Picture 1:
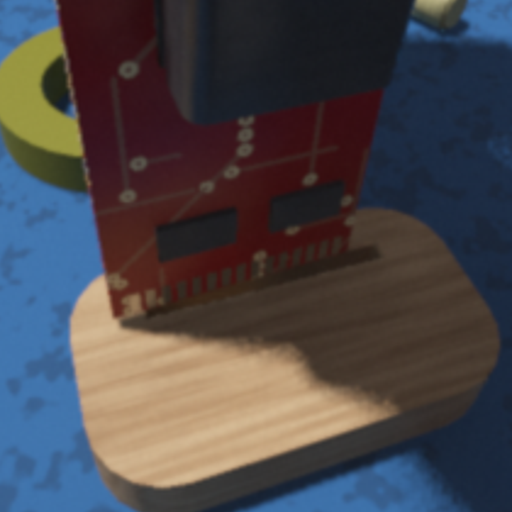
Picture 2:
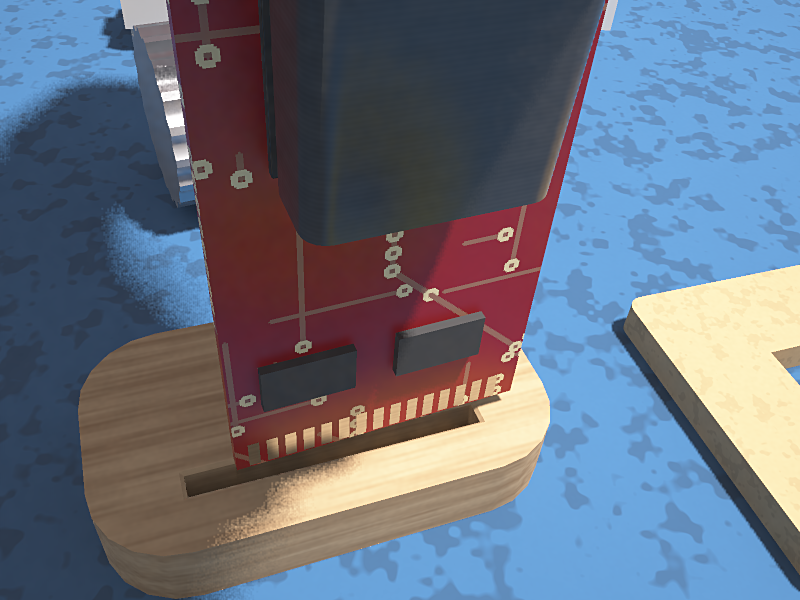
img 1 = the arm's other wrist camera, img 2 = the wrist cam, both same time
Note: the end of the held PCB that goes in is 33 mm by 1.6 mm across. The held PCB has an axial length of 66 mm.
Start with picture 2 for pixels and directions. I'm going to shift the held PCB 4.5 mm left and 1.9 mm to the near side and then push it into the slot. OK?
No. Turn the held PCB 3 deg clockwise, as seen from its top. Then make that move, and guide it straight in.
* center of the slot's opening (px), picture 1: [267, 277]
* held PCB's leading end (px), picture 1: [234, 279]
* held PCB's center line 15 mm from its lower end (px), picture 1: [238, 202]
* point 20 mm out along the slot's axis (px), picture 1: [278, 173]
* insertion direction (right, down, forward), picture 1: [-0.06, 0.72, 0.69]
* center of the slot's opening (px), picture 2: [338, 445]
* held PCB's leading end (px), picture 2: [379, 423]
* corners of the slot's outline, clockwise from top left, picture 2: [183, 474], [471, 402], [480, 420], [187, 495]
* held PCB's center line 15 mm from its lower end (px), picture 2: [385, 333]
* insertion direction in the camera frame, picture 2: [-0.06, 0.72, 0.69]
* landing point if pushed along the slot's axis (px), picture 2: [378, 433]
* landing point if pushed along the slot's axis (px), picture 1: [234, 287]
